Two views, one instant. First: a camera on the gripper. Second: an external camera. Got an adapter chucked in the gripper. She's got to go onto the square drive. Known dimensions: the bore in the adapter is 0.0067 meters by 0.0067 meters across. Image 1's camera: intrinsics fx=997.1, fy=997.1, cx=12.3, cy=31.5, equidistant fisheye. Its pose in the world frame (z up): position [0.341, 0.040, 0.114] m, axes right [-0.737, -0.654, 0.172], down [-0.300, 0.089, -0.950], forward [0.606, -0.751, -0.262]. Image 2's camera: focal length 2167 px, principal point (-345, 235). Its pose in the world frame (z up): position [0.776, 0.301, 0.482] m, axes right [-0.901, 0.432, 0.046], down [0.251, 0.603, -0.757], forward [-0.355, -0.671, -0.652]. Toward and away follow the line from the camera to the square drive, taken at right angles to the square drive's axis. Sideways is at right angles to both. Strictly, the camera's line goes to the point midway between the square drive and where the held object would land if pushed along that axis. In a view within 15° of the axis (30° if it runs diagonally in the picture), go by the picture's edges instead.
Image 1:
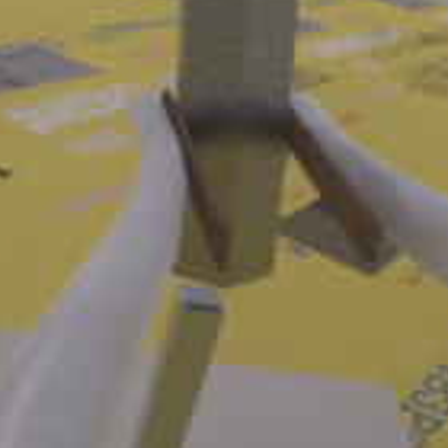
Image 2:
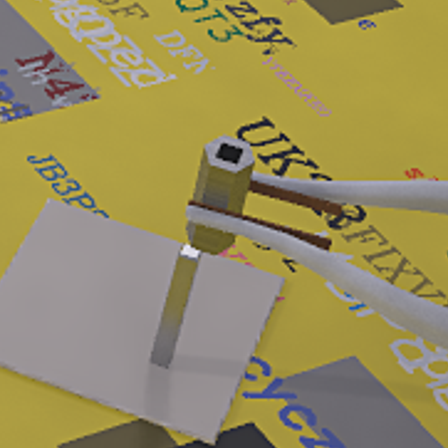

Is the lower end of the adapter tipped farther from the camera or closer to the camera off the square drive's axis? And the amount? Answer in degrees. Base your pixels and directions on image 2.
Farther, 9.9 deg
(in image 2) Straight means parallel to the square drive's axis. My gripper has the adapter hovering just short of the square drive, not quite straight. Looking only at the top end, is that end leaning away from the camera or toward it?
Toward the camera.
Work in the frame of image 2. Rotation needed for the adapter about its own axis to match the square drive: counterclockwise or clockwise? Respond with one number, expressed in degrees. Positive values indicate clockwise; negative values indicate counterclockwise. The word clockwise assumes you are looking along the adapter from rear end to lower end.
0.1
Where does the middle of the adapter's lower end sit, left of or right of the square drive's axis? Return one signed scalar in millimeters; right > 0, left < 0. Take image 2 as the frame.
4.3
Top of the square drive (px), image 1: (202, 295)
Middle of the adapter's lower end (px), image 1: (219, 262)
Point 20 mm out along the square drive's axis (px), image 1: (238, 163)
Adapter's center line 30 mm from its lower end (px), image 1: (235, 39)
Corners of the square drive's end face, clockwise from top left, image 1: (182, 282), (218, 288), (222, 307), (185, 301)
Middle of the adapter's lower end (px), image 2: (209, 237)
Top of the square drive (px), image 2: (190, 251)
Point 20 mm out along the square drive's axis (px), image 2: (204, 201)
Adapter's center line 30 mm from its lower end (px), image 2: (225, 171)
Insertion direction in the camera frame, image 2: [-0.05, 0.76, 0.65]
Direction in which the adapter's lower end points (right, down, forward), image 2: [0.04, 0.65, 0.76]
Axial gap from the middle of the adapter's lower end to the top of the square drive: 7.5 mm
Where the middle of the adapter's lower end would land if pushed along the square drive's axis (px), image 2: (204, 255)
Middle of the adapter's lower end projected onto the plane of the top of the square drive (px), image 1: (205, 311)
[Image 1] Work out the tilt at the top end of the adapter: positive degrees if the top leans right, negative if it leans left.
-9.8°
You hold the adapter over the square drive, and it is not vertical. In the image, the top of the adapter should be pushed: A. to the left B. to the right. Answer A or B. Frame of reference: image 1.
B
